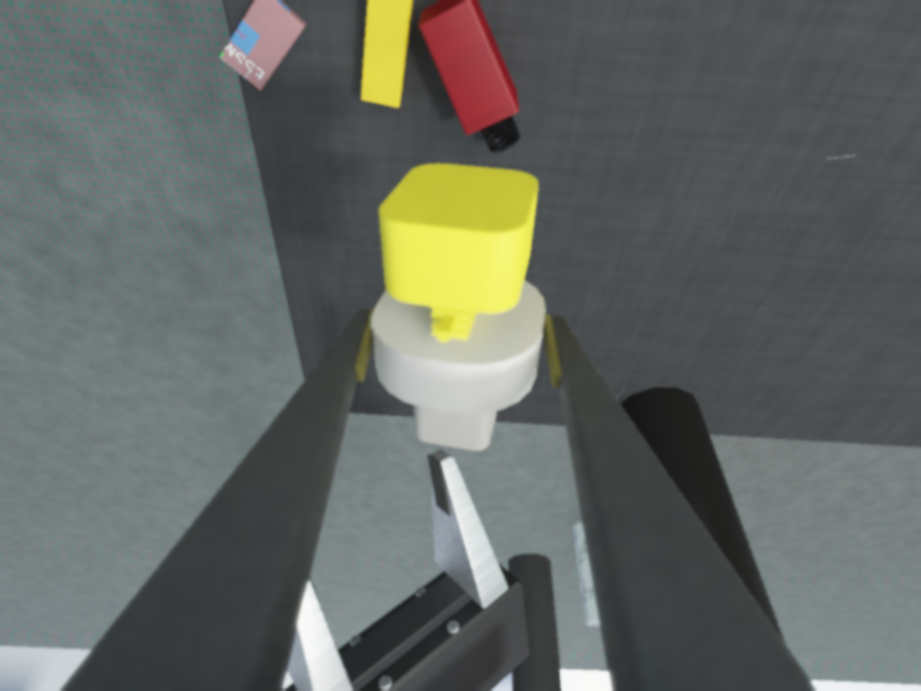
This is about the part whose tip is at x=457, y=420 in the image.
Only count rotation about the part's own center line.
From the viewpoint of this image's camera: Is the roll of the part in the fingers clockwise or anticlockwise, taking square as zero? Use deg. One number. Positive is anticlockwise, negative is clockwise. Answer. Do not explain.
-11
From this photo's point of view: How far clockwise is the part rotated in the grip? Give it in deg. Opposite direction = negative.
11
